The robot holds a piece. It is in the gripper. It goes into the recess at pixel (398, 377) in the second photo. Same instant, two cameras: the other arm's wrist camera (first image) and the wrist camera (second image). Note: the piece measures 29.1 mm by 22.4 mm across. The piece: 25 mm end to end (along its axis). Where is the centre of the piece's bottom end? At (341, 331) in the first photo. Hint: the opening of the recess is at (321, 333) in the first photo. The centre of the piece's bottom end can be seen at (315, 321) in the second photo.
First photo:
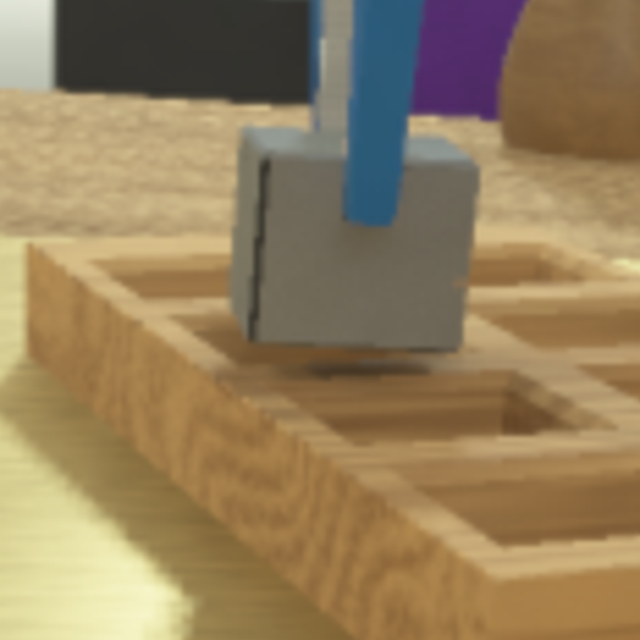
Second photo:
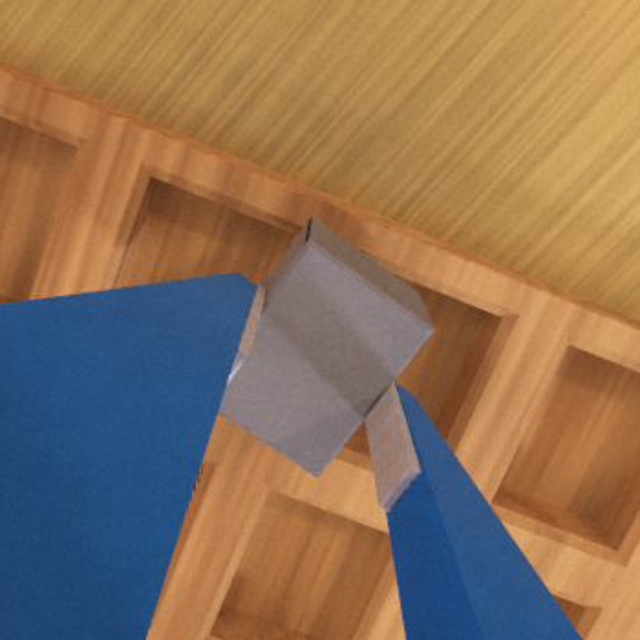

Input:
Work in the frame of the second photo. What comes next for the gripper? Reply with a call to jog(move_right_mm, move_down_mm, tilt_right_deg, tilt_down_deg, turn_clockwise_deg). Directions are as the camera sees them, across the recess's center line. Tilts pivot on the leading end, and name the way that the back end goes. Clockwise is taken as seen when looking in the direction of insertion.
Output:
jog(15.0, 11.4, 1, -2, -14)
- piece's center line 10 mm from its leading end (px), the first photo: (347, 258)
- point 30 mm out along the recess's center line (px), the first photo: (333, 122)
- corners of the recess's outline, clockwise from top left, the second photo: (365, 263), (505, 320), (429, 483), (294, 432)
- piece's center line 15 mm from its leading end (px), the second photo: (314, 345)
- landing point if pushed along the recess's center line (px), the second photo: (315, 315)
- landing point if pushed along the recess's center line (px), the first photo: (339, 366)
